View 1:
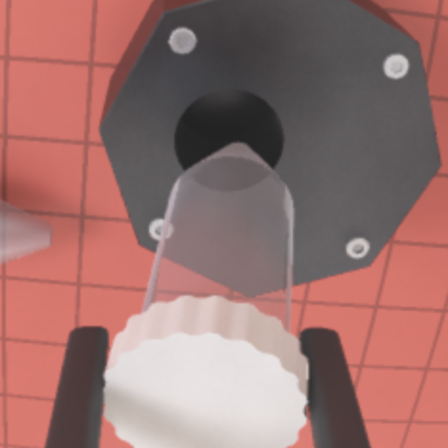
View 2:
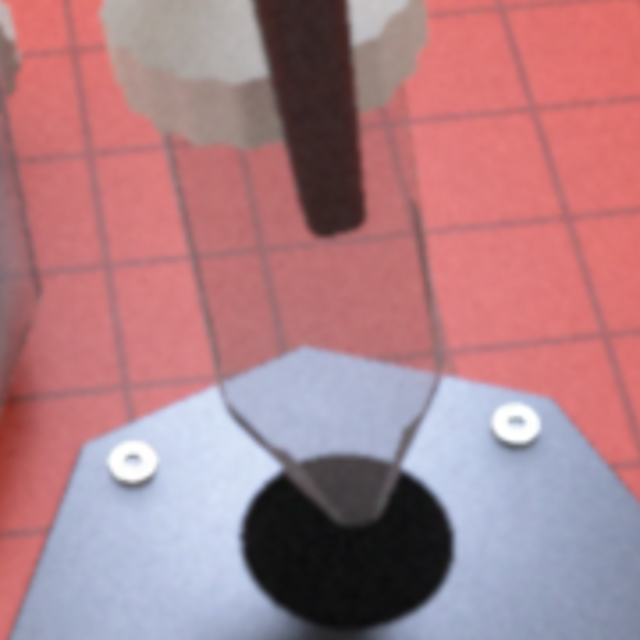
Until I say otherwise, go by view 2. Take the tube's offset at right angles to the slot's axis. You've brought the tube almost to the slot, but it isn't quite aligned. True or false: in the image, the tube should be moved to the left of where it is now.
True

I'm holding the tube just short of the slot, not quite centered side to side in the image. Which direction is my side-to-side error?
Rightward.

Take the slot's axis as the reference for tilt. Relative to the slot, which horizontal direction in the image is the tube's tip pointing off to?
Right

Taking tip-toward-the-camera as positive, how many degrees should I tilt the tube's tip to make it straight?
-5 degrees

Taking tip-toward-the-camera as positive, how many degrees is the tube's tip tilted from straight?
5 degrees

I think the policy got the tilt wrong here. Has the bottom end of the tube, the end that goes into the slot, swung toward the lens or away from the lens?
toward

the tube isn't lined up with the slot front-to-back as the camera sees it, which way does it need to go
back, away from the camera

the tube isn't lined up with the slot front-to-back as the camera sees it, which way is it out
forward, toward the camera
